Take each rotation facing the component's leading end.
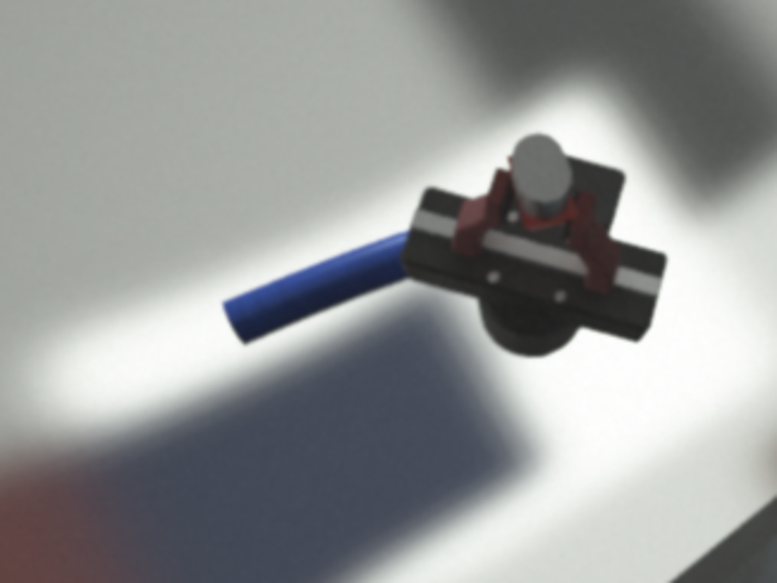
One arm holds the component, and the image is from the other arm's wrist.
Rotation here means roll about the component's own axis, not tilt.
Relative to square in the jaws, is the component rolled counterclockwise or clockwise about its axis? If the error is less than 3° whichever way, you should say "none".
counterclockwise
